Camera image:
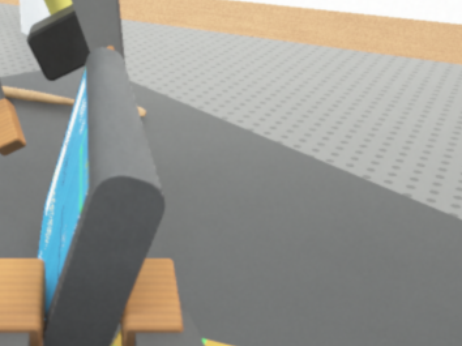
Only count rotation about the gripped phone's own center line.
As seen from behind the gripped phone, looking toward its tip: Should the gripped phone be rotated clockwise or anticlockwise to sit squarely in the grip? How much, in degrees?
16.7° anticlockwise
